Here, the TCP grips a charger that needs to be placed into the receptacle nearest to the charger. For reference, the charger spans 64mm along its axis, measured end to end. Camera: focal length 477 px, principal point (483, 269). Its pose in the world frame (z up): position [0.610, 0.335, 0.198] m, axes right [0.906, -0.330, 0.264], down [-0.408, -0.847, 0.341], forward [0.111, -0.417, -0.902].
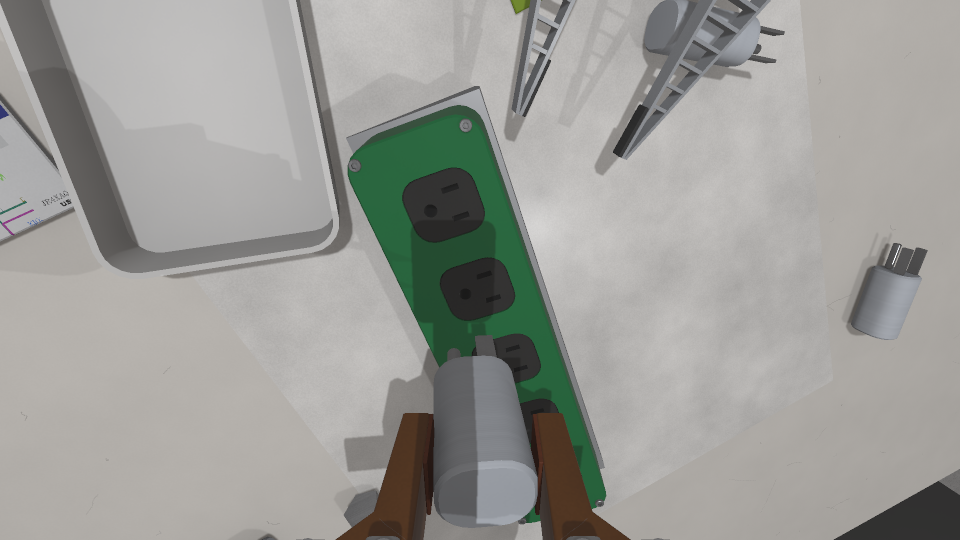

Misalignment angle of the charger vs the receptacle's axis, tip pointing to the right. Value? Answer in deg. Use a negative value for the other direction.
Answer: -5

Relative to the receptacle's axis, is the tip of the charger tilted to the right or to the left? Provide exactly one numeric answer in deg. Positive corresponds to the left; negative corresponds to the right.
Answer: 5

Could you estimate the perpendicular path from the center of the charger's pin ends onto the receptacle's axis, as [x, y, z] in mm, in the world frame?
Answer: [2.9, 1.1, 0.9]

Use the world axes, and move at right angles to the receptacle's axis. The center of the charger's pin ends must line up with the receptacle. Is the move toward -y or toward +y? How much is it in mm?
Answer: +y, 1.1 mm

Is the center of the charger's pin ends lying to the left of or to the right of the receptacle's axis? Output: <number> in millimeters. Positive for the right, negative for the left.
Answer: -2.4

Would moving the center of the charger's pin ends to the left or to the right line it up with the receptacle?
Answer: Right

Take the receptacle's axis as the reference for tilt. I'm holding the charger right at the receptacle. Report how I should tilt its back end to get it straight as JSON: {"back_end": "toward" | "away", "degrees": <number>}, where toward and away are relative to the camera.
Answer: {"back_end": "away", "degrees": 2}

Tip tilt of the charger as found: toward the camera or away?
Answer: As found, the tip is tilted 2° away from the camera.

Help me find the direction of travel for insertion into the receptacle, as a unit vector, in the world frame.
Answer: [0.28, 0.00, -0.96]

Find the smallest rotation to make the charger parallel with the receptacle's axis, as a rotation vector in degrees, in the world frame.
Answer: [0, -6, 0]

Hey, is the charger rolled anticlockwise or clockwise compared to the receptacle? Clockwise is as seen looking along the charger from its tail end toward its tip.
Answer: Clockwise

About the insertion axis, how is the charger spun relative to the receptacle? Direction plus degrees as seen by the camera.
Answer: CW 19°

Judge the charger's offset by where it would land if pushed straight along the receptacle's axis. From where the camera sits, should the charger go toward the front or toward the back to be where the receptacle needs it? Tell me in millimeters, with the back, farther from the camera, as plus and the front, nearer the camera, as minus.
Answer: -2.1 mm

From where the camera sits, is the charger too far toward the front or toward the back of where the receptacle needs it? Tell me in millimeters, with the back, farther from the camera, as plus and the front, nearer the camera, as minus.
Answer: +2.1 mm

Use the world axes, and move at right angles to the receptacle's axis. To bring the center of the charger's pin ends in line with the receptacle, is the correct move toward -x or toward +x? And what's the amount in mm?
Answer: +x, 2.9 mm

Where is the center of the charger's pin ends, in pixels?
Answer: (469, 351)

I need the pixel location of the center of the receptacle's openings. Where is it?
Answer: (477, 290)

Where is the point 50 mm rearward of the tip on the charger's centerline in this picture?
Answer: (482, 455)

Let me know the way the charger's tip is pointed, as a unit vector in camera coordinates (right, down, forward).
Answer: [-0.09, -0.41, 0.91]

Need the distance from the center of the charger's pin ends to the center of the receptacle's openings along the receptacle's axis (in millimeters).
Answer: 43.8 mm

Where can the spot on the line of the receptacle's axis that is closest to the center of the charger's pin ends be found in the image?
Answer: (476, 347)

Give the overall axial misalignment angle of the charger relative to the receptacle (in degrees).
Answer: 6°
